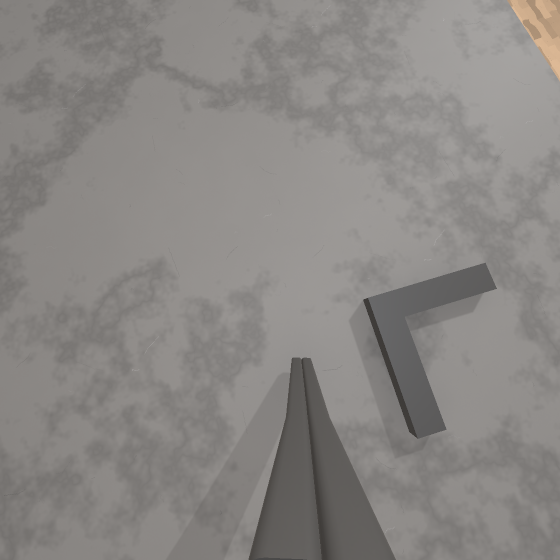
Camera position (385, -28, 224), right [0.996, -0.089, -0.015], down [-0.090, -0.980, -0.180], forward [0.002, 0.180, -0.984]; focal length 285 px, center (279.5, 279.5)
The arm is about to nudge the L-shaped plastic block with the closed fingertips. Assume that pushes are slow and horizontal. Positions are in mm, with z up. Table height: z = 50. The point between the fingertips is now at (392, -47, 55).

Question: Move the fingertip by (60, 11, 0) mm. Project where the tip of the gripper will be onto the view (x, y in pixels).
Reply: (403, 335)

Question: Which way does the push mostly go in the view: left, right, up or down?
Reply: right

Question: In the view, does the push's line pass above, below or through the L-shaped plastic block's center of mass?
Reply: Through it

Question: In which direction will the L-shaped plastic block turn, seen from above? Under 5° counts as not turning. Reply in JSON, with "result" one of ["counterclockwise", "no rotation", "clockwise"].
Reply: {"result": "no rotation"}
